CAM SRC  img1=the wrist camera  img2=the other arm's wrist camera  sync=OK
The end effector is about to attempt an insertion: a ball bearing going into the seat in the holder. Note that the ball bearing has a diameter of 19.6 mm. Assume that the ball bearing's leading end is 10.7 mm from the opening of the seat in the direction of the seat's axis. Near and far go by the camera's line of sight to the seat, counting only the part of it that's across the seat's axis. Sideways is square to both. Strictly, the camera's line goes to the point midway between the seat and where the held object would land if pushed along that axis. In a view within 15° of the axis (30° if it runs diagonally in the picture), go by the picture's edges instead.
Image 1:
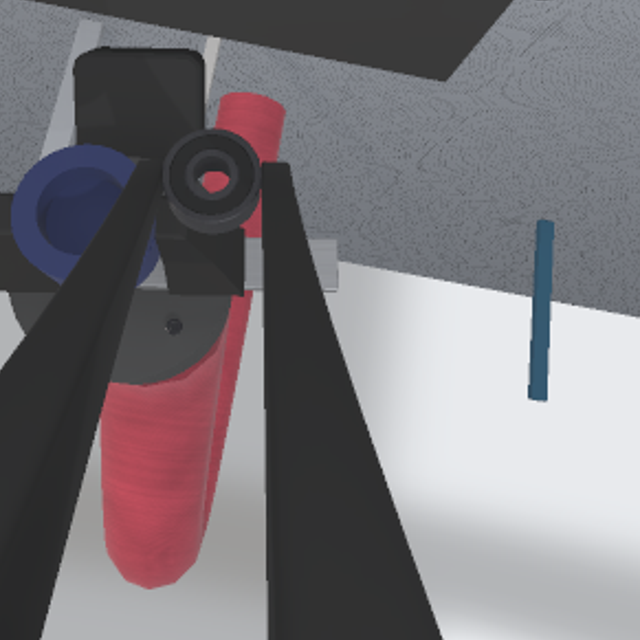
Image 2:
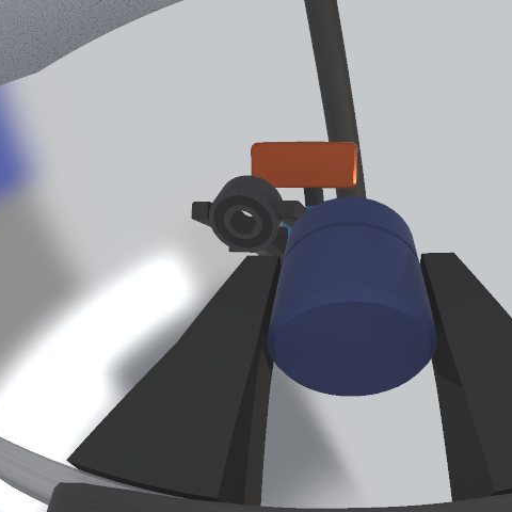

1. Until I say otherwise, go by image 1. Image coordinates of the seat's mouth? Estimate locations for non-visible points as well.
(82, 209)
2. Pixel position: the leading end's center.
(213, 187)
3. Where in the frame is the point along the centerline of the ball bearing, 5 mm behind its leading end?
(212, 180)
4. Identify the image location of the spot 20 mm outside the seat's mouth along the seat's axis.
(62, 182)
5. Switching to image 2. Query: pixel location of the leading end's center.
(242, 222)
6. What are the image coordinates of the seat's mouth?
(350, 253)
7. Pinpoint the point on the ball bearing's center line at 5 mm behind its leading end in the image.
(247, 213)
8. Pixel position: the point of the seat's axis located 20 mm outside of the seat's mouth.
(349, 211)
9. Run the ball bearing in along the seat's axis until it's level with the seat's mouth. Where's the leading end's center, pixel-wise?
(232, 246)
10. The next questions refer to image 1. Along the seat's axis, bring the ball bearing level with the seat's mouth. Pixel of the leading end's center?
(214, 202)
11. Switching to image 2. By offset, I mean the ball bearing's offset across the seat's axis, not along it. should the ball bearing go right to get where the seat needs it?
yes
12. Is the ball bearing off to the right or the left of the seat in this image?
The left
